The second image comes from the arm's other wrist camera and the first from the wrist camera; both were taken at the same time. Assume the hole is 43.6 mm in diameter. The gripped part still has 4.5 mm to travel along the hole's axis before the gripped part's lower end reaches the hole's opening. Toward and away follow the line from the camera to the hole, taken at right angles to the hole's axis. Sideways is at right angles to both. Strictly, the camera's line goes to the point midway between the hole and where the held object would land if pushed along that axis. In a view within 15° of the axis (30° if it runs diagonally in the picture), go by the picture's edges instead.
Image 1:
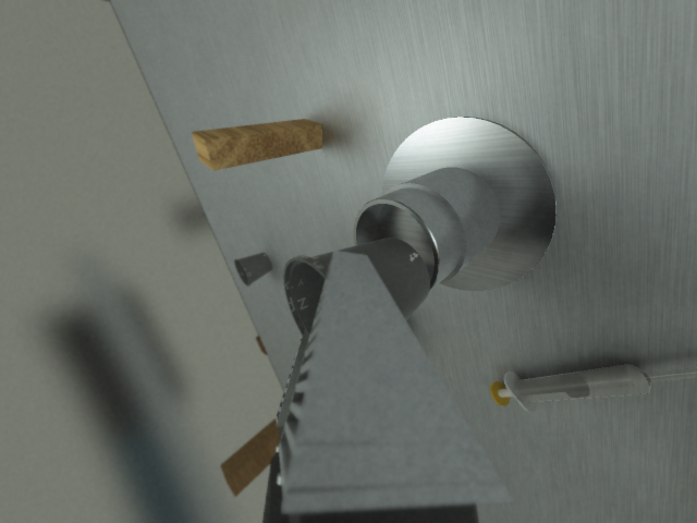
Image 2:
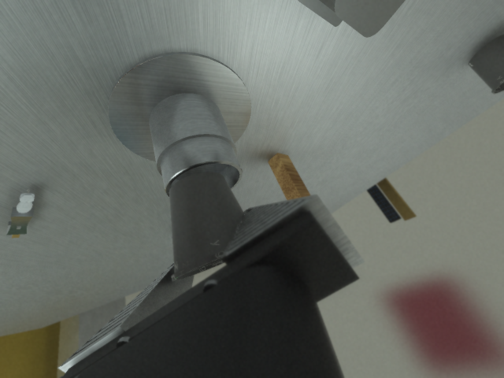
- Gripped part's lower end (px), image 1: (398, 272)
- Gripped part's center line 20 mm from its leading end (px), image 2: (208, 219)
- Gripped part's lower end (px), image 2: (198, 187)
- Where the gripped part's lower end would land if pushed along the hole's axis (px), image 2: (196, 180)
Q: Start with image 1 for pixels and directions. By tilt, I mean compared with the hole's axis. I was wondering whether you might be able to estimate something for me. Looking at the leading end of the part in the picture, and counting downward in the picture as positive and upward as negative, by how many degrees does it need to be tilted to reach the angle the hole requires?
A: -3°
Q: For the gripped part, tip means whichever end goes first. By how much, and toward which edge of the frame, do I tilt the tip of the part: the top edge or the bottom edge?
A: 3° toward the top edge
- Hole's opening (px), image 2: (206, 184)
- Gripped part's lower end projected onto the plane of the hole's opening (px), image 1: (404, 267)
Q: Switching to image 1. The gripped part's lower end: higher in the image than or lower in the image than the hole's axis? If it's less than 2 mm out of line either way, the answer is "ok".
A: Lower
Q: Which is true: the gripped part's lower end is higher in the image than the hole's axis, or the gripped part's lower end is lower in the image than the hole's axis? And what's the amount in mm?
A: Lower, 9.6 mm
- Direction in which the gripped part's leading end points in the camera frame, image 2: [-0.37, -0.85, 0.37]
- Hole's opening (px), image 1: (390, 251)
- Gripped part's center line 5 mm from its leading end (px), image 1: (390, 276)
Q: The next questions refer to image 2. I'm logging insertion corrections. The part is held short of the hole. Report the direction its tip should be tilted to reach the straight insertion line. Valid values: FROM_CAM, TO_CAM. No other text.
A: FROM_CAM
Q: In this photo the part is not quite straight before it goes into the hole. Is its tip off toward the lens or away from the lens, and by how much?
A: Toward the lens, 3°
